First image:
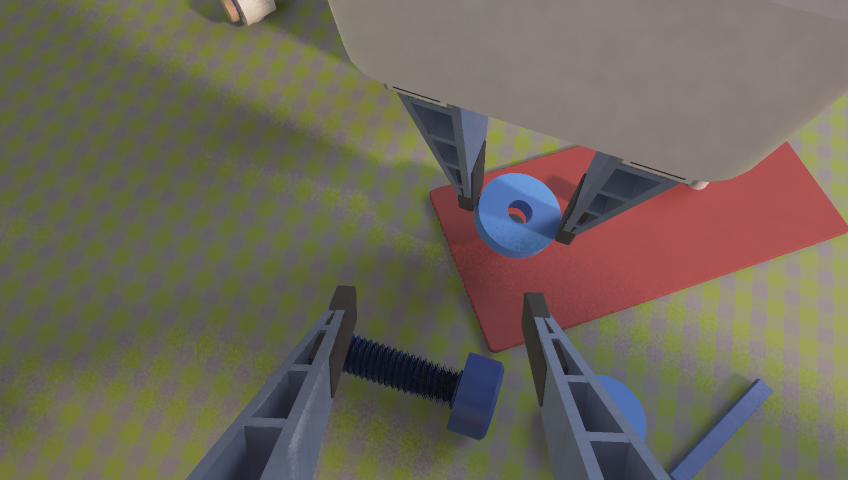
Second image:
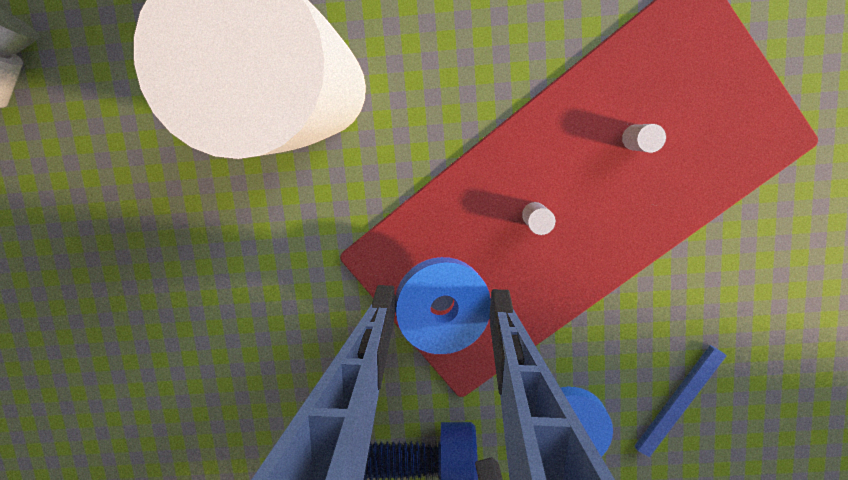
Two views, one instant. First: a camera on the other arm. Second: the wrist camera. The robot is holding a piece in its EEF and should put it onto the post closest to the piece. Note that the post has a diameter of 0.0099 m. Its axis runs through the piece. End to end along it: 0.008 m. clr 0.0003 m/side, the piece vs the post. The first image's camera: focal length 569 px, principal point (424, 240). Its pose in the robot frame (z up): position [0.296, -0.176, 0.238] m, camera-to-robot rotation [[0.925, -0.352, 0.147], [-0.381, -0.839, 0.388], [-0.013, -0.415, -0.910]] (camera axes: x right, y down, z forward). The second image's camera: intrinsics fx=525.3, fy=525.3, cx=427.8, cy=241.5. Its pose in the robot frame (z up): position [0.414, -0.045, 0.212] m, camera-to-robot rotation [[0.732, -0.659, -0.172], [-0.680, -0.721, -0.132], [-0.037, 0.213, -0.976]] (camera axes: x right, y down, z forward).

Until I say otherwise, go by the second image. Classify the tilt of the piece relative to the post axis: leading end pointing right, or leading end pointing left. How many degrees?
11° left

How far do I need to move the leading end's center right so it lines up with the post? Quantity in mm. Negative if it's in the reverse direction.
-0.1

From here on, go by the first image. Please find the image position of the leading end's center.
(514, 219)

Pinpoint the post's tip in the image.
(512, 224)

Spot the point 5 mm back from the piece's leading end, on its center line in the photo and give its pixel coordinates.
(517, 214)

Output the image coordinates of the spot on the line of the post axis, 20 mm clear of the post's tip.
(518, 201)

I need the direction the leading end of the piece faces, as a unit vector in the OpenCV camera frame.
[-0.16, 0.34, 0.93]

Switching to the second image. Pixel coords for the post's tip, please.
(440, 298)

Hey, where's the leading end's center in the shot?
(440, 302)

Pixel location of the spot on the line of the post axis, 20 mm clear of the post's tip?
(439, 316)

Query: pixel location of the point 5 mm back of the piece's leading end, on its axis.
(443, 306)

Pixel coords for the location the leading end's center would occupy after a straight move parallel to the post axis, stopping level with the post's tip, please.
(440, 298)

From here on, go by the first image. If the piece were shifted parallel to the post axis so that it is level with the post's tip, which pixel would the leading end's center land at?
(512, 223)
